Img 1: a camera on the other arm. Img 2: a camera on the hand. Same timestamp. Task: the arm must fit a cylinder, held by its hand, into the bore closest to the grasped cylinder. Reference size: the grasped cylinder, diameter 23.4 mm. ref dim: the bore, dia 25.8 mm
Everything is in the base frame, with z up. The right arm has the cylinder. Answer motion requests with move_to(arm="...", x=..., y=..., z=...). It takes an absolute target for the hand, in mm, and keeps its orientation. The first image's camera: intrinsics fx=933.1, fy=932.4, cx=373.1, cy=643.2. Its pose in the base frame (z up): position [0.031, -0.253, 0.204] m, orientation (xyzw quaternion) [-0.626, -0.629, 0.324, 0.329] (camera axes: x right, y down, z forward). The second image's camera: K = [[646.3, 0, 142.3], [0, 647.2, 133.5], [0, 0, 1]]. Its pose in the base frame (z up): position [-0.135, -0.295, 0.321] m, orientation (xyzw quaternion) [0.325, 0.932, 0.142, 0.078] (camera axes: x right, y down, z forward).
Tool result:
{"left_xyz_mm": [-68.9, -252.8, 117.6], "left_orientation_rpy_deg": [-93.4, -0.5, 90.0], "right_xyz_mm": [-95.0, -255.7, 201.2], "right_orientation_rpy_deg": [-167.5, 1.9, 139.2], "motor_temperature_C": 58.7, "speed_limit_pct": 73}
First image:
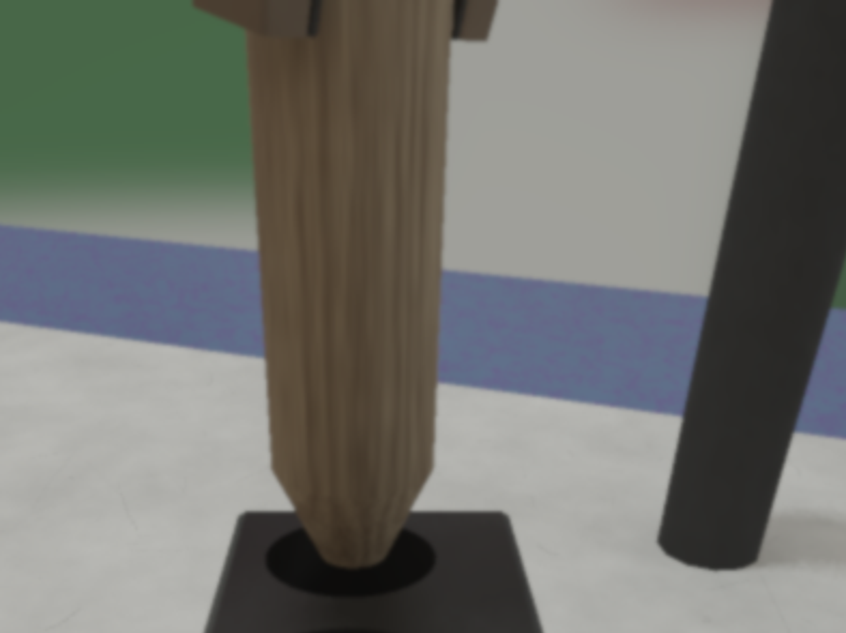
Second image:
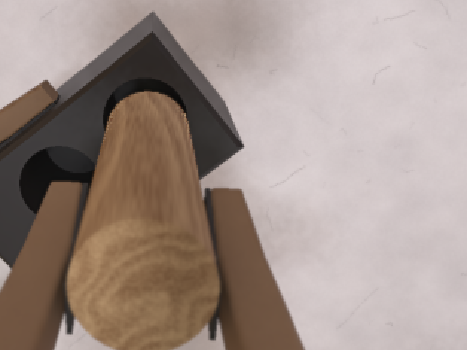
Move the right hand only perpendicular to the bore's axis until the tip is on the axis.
move_to(arm="right", x=-94.1, y=-256.1, z=201.2)
